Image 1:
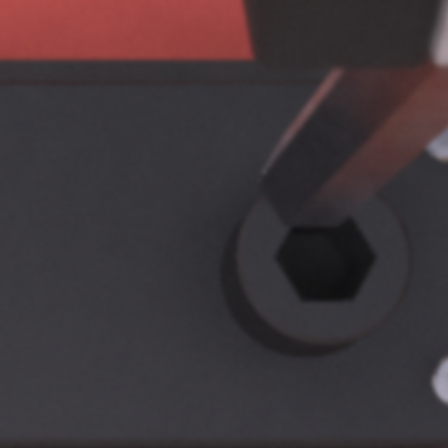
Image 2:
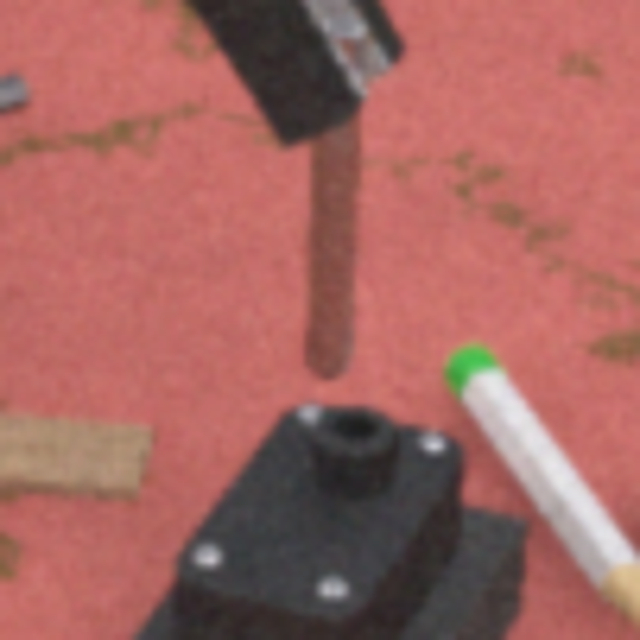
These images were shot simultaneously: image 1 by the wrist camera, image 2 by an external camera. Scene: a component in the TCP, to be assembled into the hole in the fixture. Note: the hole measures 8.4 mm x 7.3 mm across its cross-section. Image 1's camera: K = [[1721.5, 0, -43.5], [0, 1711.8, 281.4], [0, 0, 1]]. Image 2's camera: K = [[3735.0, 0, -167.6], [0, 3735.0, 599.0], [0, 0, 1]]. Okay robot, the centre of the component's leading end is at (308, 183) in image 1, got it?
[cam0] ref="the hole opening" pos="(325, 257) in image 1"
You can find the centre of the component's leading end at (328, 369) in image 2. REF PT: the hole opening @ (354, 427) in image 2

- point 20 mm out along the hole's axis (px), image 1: (385, 207)
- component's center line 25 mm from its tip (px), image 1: (391, 93)
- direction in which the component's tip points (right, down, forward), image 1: [0.00, 0.16, 0.99]
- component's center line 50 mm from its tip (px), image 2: (337, 93)
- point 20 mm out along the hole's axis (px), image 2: (358, 323)
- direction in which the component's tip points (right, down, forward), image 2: [0.05, 0.80, 0.59]
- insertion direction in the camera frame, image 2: [0.05, 0.80, 0.59]
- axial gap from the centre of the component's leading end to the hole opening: 12.8 mm
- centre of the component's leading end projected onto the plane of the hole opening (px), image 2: (326, 435)
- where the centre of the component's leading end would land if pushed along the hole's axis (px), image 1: (276, 217)
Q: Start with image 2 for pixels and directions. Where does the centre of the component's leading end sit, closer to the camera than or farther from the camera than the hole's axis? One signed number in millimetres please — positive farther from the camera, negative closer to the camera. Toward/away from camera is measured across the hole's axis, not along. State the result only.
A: -2.4
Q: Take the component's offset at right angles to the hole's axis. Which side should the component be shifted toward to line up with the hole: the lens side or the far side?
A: the far side
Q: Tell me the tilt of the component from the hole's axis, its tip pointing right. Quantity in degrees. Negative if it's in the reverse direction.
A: 0.0
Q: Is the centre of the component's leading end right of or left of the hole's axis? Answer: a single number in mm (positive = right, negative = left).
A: -4.4
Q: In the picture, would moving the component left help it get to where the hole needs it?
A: No
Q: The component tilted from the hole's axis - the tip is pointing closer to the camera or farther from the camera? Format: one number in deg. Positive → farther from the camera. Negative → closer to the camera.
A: 0.0
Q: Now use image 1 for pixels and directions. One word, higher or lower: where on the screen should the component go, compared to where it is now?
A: lower
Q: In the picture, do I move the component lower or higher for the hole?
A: Move it lower in the picture.
